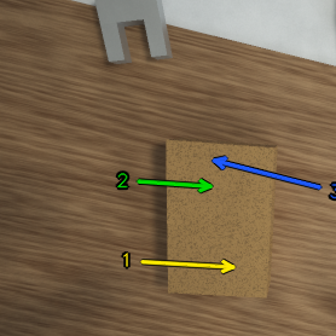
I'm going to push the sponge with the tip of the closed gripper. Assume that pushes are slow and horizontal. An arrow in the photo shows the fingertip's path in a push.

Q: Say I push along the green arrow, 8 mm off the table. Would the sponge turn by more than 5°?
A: Yes
